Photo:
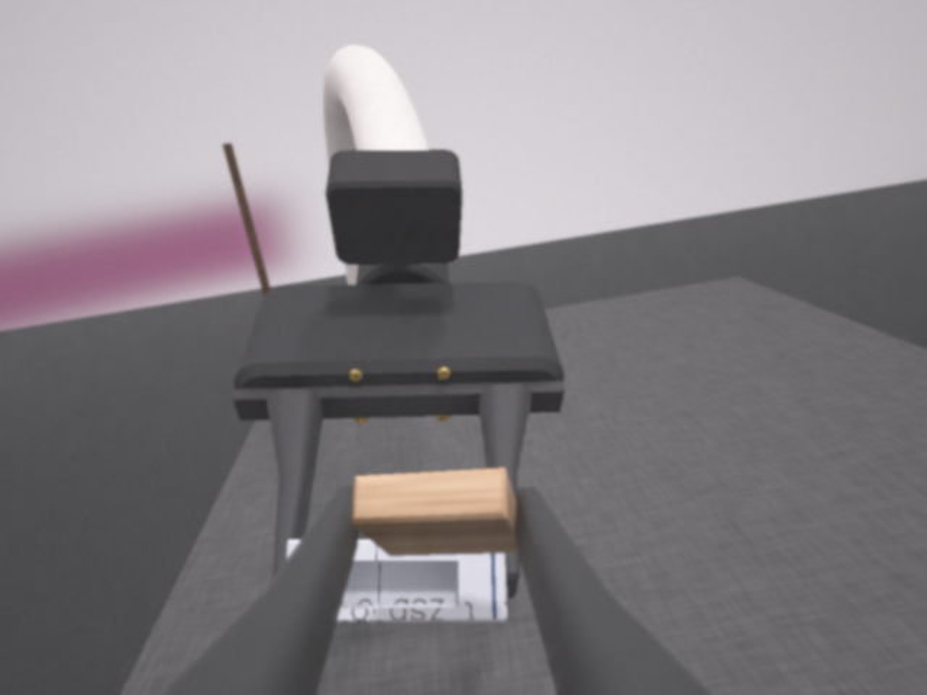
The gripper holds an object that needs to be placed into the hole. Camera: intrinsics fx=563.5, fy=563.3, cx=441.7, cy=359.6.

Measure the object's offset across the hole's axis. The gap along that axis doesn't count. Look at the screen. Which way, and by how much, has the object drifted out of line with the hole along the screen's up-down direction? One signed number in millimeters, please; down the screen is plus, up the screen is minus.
-12 mm
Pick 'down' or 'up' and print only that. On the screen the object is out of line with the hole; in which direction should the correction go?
down
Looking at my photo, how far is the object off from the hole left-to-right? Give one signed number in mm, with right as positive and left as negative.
+15 mm
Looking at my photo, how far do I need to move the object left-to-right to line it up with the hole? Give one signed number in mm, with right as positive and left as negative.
-15 mm
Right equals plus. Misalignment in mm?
15 mm
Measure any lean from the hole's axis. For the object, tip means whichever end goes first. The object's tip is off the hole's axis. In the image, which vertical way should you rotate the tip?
Up
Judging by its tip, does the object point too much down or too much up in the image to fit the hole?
down
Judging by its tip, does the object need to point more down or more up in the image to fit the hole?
up
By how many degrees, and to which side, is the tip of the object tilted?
12.3° to the right
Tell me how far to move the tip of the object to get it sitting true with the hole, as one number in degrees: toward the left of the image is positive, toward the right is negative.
12.3°
